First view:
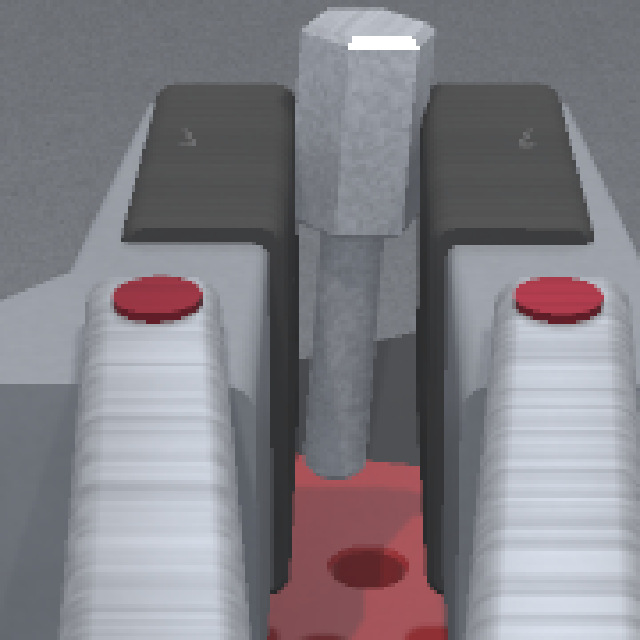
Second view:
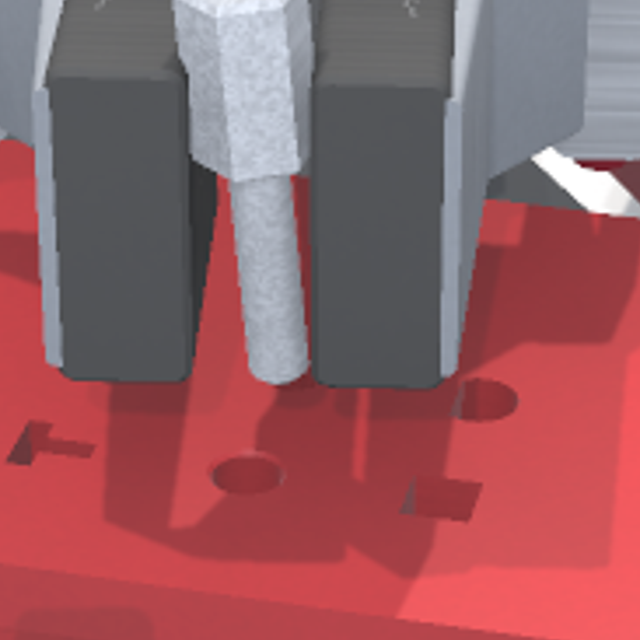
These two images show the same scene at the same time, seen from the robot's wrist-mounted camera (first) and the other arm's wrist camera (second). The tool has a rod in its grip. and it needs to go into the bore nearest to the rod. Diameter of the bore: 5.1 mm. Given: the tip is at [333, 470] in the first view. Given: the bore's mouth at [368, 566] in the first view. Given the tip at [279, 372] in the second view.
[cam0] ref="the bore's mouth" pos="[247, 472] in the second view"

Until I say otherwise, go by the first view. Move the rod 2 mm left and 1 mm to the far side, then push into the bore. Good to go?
Not yet. That move goes the wrong way. Swing the rod's rear end 4.3 degrees left and 2.4 degrees to the near side, pivoting on its tip. Shift the rod 2 mm right and 1 mm to the far side. Then slide it straight in.
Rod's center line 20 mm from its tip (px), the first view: [355, 194]
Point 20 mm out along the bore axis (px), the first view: [368, 304]
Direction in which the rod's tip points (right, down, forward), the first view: [-0.07, 0.96, 0.27]
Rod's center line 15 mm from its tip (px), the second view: [261, 193]
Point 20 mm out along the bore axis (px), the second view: [243, 232]
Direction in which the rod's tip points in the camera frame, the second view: [0.03, 0.83, 0.56]
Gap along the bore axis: 8 mm
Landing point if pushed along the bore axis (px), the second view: [280, 465]
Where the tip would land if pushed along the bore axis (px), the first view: [334, 573]
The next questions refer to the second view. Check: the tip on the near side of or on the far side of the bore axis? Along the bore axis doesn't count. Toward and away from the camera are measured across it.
Far side
